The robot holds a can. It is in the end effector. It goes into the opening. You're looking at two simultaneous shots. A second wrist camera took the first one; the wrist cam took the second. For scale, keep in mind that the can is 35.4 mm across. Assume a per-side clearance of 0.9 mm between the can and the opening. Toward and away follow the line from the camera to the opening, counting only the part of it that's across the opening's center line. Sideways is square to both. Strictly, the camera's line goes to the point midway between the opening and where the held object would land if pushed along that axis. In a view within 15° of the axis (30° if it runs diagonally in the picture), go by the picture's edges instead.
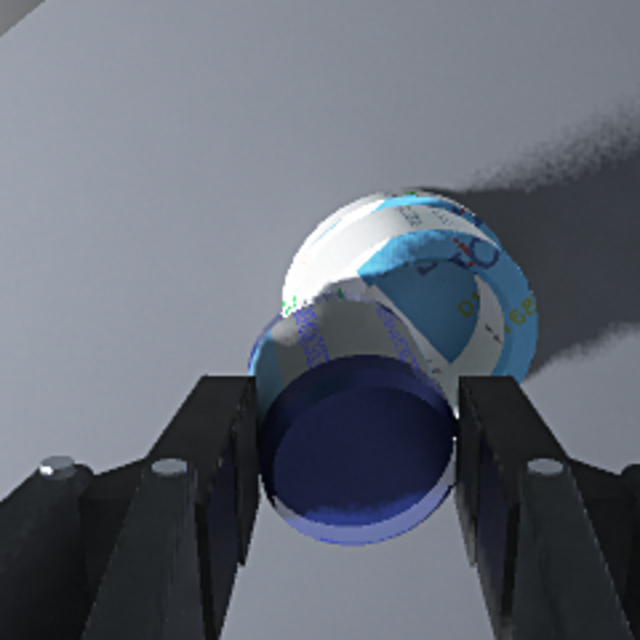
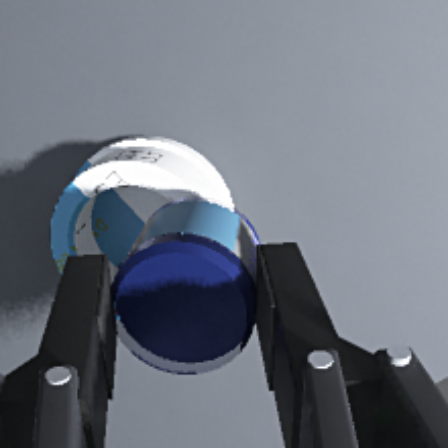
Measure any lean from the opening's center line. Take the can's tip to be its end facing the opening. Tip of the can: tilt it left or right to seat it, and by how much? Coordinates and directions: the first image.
Left by 2°
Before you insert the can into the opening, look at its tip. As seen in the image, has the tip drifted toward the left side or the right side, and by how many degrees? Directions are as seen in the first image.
The right side, 2 degrees
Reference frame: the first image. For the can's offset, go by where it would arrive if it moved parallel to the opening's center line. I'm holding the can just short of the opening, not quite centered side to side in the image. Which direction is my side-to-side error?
Leftward.
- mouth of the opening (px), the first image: [427, 345]
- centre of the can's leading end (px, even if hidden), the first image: [332, 368]
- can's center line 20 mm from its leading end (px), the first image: [347, 415]
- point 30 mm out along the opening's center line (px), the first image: [471, 410]
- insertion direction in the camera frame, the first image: [-0.21, -0.36, 0.91]
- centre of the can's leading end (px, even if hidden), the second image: [200, 253]
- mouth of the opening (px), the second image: [131, 246]
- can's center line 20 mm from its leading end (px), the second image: [190, 282]
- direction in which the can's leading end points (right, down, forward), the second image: [0.16, -0.36, 0.92]
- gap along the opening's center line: 5.9 mm
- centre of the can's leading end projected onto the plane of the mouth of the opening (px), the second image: [203, 245]
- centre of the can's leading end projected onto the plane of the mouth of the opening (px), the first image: [327, 356]
